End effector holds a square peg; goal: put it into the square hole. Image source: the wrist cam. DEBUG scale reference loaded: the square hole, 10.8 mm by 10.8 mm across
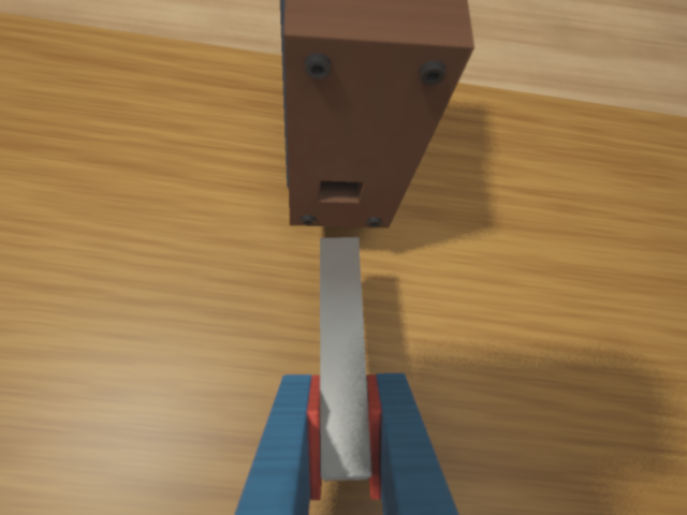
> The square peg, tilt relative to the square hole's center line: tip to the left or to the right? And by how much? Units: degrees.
left, 1°
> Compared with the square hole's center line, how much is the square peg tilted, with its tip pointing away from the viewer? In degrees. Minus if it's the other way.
8
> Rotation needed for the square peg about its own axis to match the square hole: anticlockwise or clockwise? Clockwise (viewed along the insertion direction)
clockwise
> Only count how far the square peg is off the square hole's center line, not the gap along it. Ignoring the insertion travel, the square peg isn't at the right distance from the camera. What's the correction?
Bring it closer to the camera.
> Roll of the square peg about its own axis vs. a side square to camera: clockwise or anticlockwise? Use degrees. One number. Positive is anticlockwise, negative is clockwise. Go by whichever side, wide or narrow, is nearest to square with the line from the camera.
0
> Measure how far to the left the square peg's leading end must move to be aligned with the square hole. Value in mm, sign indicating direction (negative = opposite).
-0.5
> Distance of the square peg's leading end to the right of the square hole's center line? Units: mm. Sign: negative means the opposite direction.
-0.5
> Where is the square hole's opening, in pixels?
[340, 192]
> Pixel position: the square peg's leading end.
[339, 245]
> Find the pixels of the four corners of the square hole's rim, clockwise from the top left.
[320, 181], [363, 182], [358, 202], [318, 201]
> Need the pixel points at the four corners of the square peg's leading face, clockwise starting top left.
[321, 237], [356, 236], [355, 253], [323, 254]
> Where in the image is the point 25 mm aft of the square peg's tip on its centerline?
[342, 334]
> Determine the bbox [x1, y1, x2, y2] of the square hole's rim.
[318, 181, 363, 202]
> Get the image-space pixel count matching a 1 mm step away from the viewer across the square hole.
1.8
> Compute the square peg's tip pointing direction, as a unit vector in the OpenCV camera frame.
[-0.03, -0.88, 0.47]
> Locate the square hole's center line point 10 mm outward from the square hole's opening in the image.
[341, 227]
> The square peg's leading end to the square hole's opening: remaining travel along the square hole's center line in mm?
11.7 mm
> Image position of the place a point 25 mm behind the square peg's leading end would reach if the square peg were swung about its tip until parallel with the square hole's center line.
[340, 338]
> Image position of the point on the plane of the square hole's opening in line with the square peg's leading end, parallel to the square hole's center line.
[338, 206]
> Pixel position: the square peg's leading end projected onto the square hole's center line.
[341, 233]
